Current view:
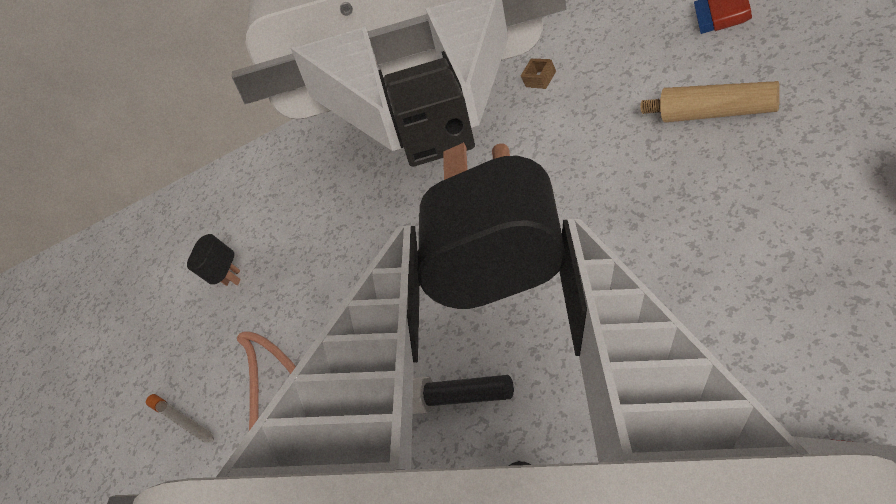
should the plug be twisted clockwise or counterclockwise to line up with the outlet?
clockwise
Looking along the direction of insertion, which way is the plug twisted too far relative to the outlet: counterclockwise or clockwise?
counterclockwise
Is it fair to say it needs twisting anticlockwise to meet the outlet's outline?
No
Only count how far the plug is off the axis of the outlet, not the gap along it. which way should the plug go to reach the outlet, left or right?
left
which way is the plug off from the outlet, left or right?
right
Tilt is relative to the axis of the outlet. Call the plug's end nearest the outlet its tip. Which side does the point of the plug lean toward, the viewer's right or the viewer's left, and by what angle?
The viewer's right, 11°
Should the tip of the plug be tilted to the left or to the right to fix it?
The tip should be tilted to the left.
